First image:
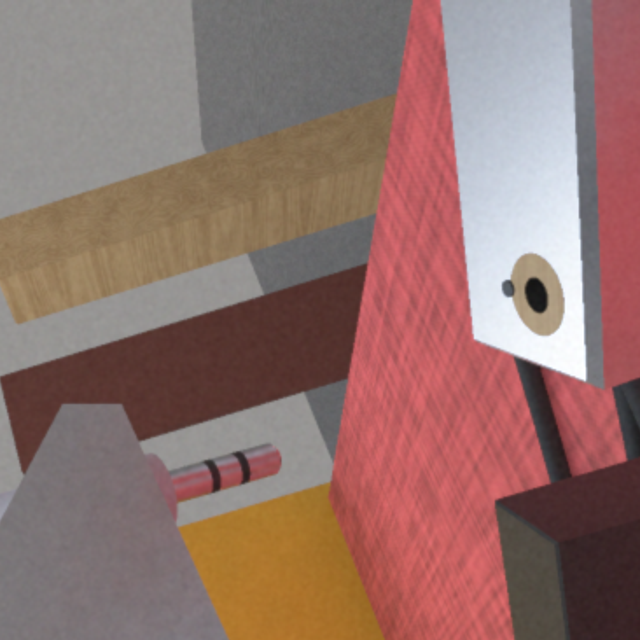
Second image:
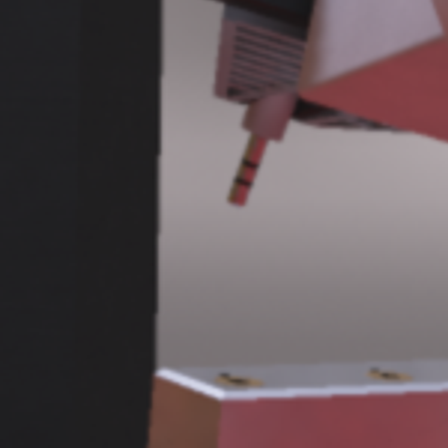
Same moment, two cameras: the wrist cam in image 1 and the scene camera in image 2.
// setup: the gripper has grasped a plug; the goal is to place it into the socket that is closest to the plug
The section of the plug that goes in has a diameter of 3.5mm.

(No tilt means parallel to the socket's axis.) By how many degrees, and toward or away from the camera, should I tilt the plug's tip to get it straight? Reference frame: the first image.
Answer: 15 degrees, toward the camera.
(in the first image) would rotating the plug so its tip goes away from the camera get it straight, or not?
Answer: no
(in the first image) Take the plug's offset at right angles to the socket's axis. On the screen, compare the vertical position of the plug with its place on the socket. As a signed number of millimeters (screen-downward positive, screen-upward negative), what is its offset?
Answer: +7.1 mm
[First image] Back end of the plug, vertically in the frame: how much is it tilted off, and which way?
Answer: 4°, up
